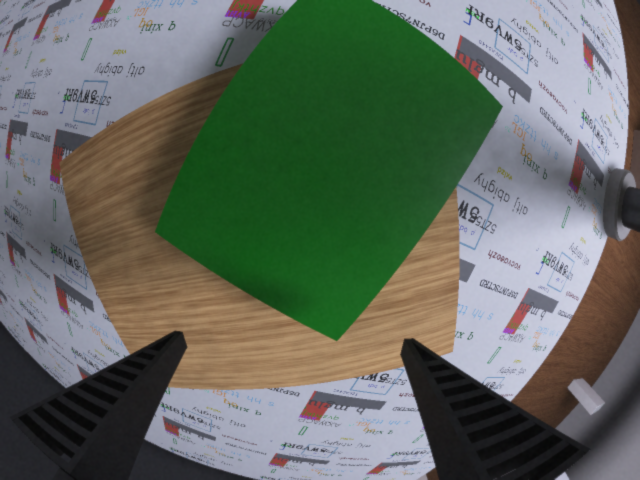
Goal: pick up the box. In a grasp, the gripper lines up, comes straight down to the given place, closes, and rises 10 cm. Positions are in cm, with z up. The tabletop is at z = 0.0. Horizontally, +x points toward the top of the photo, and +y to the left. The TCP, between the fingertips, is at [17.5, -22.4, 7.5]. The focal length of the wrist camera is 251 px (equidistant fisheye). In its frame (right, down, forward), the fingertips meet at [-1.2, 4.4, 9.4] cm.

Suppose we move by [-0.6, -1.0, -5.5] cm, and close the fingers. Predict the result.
It slips out as the fingers close.

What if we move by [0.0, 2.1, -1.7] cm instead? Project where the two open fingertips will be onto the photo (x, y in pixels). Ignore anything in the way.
[165, 314] and [348, 326]

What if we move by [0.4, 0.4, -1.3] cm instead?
[187, 316] and [386, 323]
